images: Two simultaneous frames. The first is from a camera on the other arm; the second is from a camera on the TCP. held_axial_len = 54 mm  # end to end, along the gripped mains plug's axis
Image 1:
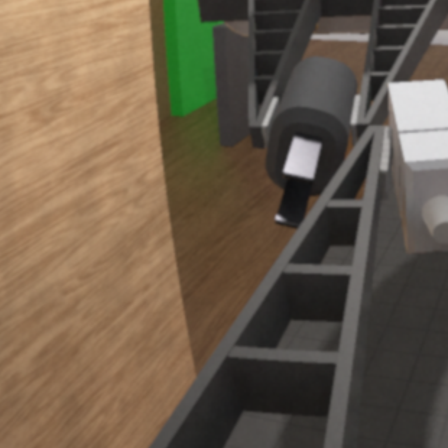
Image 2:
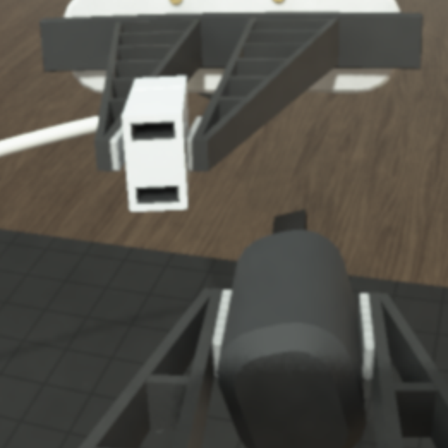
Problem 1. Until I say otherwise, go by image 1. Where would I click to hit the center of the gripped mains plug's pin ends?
[292, 202]
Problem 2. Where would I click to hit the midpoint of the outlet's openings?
[416, 123]
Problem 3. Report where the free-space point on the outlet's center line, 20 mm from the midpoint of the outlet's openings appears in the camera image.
[405, 83]
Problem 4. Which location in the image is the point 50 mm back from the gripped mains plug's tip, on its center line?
[320, 100]
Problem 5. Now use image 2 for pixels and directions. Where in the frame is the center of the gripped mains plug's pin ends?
[299, 244]
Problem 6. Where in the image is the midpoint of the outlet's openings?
[155, 163]
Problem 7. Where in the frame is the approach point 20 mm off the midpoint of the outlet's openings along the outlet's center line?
[148, 203]
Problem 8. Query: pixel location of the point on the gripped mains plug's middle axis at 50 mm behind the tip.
[292, 393]
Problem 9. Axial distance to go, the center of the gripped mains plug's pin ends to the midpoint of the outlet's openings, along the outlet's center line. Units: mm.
0.7 mm
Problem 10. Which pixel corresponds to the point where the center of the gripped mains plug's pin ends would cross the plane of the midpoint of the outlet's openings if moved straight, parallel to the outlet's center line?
[298, 242]
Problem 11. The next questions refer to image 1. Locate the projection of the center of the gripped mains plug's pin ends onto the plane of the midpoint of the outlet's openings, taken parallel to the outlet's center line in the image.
[292, 204]
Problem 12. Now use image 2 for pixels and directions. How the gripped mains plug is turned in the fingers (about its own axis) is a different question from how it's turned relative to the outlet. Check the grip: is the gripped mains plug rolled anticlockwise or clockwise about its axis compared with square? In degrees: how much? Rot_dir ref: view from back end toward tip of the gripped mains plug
anticlockwise, 16 degrees
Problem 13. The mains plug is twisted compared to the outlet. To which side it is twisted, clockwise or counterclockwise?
Counterclockwise
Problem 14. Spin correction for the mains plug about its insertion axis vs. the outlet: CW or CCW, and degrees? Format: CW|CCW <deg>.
CW 15
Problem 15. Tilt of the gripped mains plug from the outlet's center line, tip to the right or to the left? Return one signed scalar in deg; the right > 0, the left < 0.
7
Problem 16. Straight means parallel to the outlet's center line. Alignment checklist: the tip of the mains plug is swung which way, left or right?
right
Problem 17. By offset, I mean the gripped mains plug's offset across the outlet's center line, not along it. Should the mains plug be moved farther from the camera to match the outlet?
No
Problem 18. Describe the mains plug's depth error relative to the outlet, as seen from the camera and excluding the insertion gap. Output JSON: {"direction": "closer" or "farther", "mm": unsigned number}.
{"direction": "farther", "mm": 18.4}
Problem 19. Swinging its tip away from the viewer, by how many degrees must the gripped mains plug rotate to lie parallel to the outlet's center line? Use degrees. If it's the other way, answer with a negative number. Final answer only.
0
